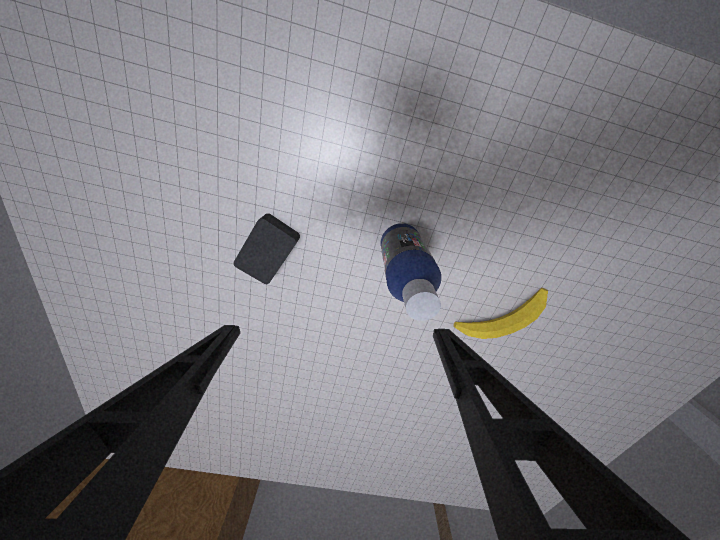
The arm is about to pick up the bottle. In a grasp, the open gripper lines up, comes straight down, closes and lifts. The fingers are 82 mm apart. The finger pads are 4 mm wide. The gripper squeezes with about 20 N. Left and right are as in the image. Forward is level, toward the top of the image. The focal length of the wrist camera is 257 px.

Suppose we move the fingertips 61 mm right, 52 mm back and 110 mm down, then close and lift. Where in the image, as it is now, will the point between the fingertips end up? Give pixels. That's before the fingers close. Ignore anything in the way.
(417, 293)

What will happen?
It's held firmly, and lifts cleanly.

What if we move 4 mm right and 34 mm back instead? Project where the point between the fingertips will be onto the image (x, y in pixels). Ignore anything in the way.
(348, 385)

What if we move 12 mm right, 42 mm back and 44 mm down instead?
(363, 335)

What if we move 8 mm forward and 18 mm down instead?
(339, 291)

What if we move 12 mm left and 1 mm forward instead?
(307, 328)

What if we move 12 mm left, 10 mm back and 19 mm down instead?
(316, 320)

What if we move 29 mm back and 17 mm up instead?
(335, 411)

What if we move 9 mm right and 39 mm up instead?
(356, 419)

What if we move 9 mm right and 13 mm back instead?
(357, 353)
